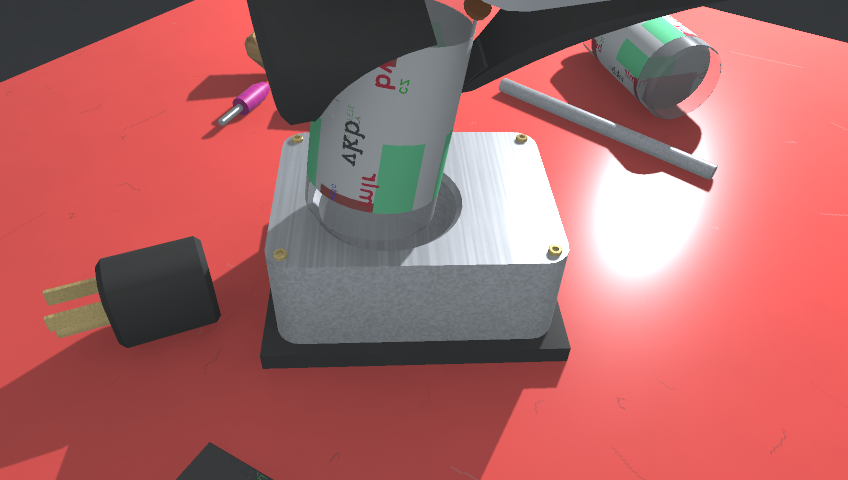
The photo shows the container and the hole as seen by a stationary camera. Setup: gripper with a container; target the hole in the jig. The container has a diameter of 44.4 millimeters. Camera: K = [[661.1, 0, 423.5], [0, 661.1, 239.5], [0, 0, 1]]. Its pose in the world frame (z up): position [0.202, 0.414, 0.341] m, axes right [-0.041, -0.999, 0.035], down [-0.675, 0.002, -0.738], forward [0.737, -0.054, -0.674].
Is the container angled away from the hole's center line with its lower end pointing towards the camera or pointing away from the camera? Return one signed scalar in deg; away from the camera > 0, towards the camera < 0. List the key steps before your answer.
If it were straight, the container would be seen about 51° from end-on
It's seen about 55° from end-on
Its rear end leans 55 - 51 = 4° away from the camera, so its lower end points towards the camera
Final answer: -4

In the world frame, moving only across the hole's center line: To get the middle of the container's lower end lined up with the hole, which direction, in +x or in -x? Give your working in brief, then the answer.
Move right ≈ 6.5 mm, along [0.02, -1.00, 0.00]
Move away from the camera ≈ 8.5 mm, along [1.00, 0.02, 0.00]
x: 6.5 × 0.02 + 8.5 × 1.0 = 8.6 mm
Final answer: +x

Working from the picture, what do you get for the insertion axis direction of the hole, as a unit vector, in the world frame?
[0.00, 0.00, -1.00]

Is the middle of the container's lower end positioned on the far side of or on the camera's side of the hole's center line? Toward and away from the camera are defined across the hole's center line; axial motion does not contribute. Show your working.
Lower end at (369, 204), hole at (388, 199)
Gap along the axis ≈ 4.8 mm
Pushed straight in, it lands at (369, 215)
Its miss has a component of 15.3 px towards the camera
Scale that way ≈ 1.8 px/mm
Offset = 15.3 / 1.8 = 8.5 mm
Final answer: Camera's side

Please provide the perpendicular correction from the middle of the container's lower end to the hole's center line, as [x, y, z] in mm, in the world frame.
[8.6, -6.3, 0.0]

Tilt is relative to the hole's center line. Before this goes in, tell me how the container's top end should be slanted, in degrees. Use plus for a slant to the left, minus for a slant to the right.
+8°

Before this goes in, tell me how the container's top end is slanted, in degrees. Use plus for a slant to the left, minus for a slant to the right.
-8°
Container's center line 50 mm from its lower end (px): (390, 68)
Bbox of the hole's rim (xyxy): [318, 159, 456, 246]
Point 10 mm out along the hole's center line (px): (387, 177)
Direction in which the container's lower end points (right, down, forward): [-0.18, 0.78, 0.60]
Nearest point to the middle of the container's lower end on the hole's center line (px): (388, 189)
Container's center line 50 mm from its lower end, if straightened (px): (366, 72)
